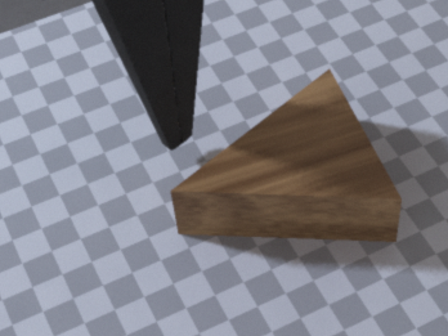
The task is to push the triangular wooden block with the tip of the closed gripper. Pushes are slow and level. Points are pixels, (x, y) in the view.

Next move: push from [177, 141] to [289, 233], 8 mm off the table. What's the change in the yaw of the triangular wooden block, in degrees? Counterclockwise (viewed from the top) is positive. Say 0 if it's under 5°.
43
